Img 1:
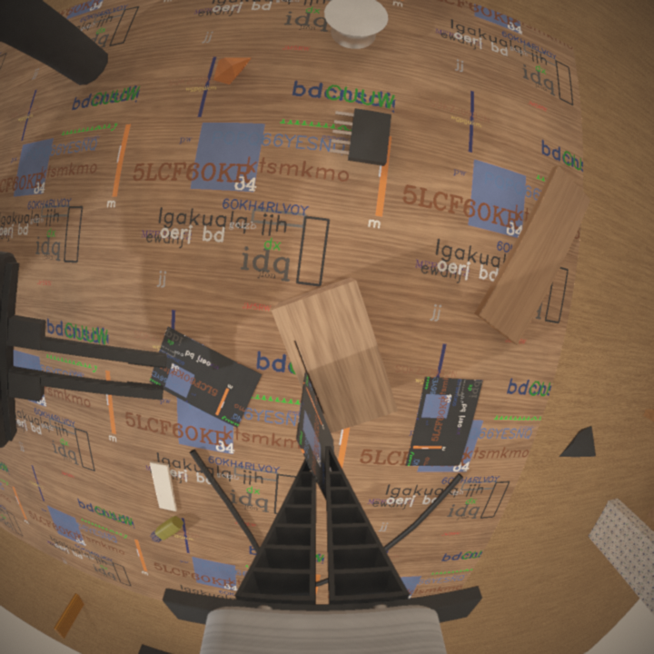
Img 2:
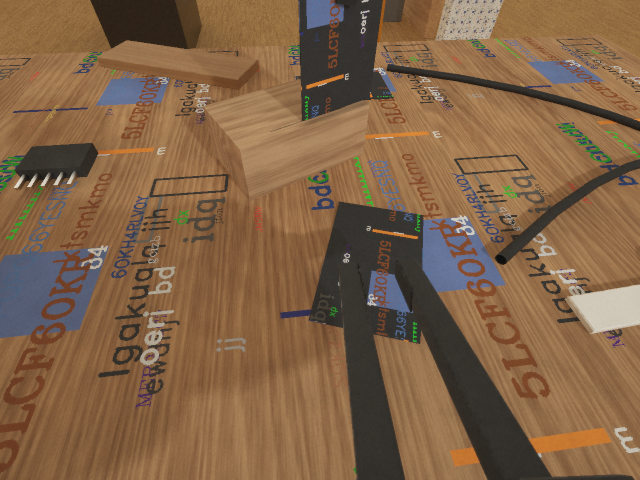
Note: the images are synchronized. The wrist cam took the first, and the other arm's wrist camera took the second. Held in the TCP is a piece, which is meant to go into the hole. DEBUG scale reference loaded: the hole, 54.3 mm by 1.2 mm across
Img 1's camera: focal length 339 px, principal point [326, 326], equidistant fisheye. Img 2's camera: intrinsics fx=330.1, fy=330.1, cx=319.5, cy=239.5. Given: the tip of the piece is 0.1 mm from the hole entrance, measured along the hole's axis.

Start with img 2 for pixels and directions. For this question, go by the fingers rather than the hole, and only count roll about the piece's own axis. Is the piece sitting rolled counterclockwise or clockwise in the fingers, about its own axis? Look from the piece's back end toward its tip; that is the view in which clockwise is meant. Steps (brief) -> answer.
Across its tip, its midline runs from [304, 120] to [367, 98]
Square in the fingers, that would run from [298, 113] to [374, 104]
So it's rolled about 20° counterclockwise
So: Counterclockwise
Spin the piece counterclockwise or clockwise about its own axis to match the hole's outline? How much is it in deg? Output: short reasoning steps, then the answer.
Across its tip, its midline runs from [304, 120] to [367, 98]
Matched to the hole, that would run from [304, 120] to [368, 98]
So it's rolled about 1° counterclockwise
So: 1° clockwise
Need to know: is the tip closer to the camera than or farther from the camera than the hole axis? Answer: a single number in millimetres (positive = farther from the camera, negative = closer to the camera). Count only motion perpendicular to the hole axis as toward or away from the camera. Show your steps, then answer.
Img 2: tip at [337, 108], hole at [308, 118]
Img 1: tip at [319, 407], hole at [309, 378]
Let g be the gap along the axis, d the offset away from img 2's camera, and s the offset to the right in img 2
s ≈ 18.1 mm
In img 2 it looks 5.6 mm out along the axis: 0.87 g + 0.5 d - 0.02 s = 5.6
In img 1 it looks 8.6 mm across the axis (right is positive): 0.98 d - 0.17 s = 8.6
Solving: g = 0.0 mm, d = 11.9 mm
So: +11.9
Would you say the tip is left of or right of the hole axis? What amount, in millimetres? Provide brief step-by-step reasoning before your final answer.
Tip at [337, 108], hole at [308, 118]
Gap along the axis ≈ 0.1 mm
Pushed straight in, it lands at [337, 108]
Its miss has a component of 28.3 px right
Scale that way ≈ 1.56 px/mm
Offset = 28.3 / 1.56 = 18.1 mm
So: 18.1 mm right
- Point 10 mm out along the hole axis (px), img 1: [308, 384]
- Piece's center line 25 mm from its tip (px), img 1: [319, 424]
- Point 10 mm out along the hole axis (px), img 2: [308, 102]
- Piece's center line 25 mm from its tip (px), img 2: [339, 68]
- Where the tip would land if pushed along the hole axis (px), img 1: [319, 407]
